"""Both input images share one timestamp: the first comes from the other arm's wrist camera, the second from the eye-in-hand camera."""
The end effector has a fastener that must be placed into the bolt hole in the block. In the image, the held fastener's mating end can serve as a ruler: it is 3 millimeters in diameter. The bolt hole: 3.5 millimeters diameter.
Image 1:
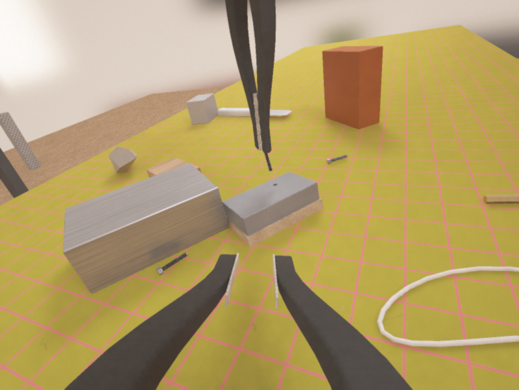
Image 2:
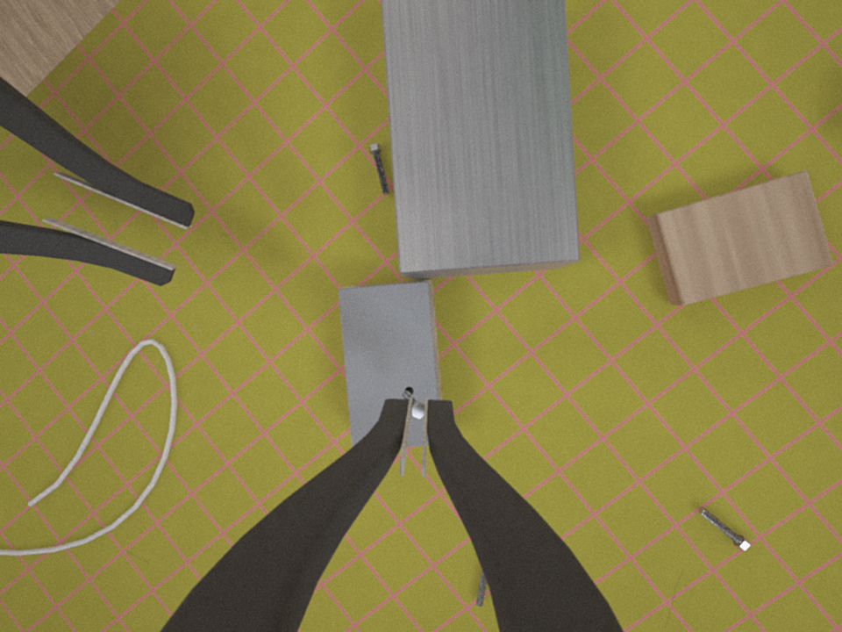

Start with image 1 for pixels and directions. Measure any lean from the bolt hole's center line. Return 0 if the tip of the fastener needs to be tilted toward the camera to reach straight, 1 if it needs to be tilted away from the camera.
1
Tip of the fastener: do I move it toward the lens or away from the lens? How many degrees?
Away from the lens, 14°
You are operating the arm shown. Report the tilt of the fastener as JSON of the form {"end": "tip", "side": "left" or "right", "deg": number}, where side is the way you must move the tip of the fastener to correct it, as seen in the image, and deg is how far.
{"end": "tip", "side": "left", "deg": 5}
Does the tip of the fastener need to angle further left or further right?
Further left
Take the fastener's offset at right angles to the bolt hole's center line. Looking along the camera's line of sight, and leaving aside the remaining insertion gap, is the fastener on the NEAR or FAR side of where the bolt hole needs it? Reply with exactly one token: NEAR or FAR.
NEAR
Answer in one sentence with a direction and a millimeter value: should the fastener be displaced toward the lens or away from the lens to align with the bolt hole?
It should be displaced 1 mm away from the lens.
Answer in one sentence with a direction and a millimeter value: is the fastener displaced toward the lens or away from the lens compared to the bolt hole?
It is displaced 1 mm toward the lens.
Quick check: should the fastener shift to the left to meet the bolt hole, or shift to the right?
It should shift to the right.
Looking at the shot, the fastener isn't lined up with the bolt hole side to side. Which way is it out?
Left
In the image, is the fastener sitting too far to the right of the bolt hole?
No
